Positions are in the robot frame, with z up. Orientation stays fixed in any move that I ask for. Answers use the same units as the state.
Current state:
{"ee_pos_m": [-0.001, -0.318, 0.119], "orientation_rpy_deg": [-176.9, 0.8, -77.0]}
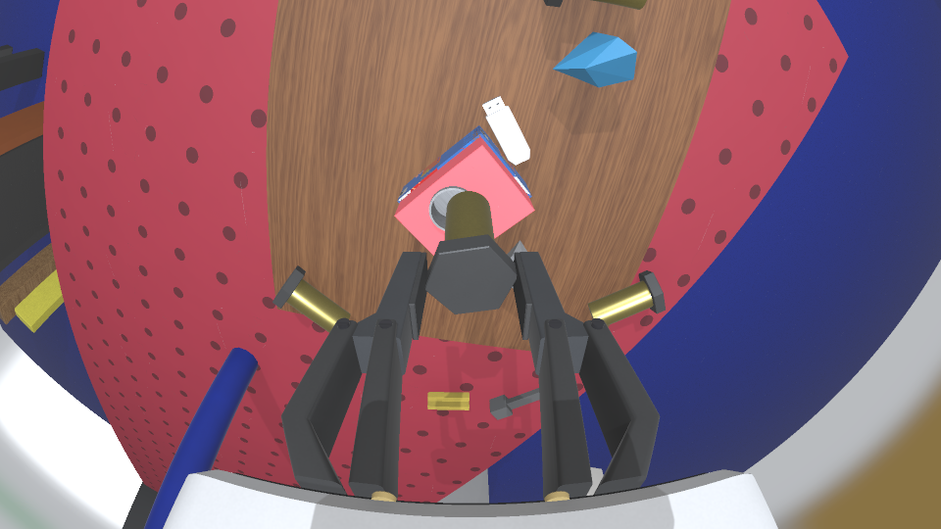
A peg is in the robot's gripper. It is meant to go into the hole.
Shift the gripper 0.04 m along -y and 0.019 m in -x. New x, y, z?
[-0.020, -0.358, 0.119]
